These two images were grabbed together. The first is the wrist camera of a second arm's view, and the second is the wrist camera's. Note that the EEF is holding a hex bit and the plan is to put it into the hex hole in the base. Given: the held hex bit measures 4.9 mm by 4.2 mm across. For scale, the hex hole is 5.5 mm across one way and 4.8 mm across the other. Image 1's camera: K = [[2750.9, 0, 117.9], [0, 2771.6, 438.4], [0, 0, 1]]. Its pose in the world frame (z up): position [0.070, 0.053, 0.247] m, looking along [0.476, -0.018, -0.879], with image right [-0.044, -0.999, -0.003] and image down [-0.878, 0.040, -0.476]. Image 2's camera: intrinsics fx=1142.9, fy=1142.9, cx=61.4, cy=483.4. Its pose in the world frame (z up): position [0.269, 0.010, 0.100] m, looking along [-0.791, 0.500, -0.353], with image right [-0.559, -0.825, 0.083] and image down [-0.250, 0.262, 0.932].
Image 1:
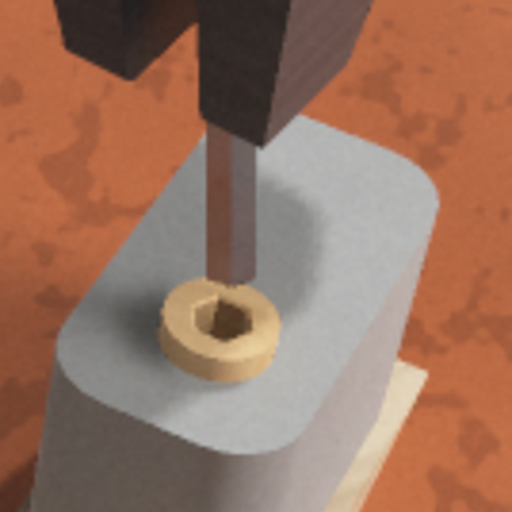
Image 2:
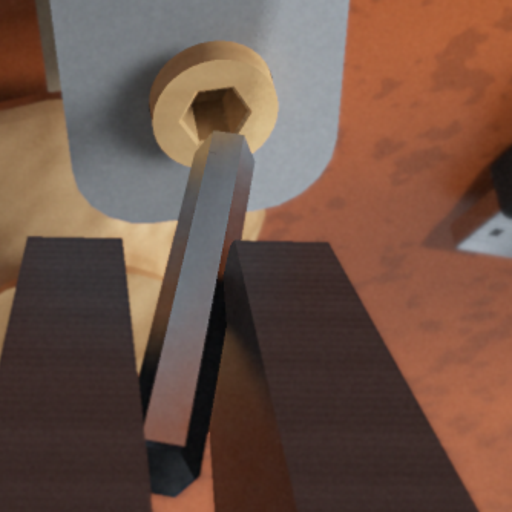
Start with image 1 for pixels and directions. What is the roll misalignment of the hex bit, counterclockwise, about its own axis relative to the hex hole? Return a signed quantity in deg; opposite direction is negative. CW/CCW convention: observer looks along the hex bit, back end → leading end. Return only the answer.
-9

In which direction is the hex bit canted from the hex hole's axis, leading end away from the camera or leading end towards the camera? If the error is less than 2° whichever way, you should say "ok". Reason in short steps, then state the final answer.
If it were straight, the hex bit would be seen about 49° from end-on
It's seen about 62° from end-on
Its back end leans 62 - 49 = 13° away from the camera, so its leading end points towards the camera
Answer: towards

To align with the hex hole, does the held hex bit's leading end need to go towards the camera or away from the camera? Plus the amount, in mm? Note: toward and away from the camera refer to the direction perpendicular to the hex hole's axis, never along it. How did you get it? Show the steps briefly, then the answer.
Image 1: leading end at [231, 275], hex hole at [221, 318]
Image 2: leading end at [225, 155], hex hole at [215, 116]
Let g be the gap along the axis, d the offset away from image 1's camera, and s the offset to the right in image 1
s ≈ 0.1 mm
In image 1 it looks 3.8 mm out along the axis: 0.74 g + 0.67 d = 3.8
In image 2 it looks 3.1 mm out along the axis: 0.58 g - 0.81 d - 0.07 s = 3.1
Solving: g = 5.2 mm, d = -0.1 mm
Answer: 0.1 mm away

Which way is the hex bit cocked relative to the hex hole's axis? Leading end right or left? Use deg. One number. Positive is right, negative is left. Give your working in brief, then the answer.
Leading end at [231, 275]
10 mm back along its center line: [231, 171]
If it were straight, that would be at [250, 187]
The difference has a component of 22.1 px left
At about 11.83 px/mm, that's 22.1 / 11.83 = 1.9 mm
Its back end leans asin(1.9 / 10) = 11° that way, so its leading end points right
Answer: 11
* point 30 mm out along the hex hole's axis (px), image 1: [280, 46]
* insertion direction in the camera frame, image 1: [-0.13, 0.69, 0.71]
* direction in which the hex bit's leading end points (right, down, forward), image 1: [0.02, 0.85, 0.53]
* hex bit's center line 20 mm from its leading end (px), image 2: [195, 296]
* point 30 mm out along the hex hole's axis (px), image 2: [275, 378]
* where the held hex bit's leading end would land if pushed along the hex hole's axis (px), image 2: [216, 117]
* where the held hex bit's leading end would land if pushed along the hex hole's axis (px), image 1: [222, 319]
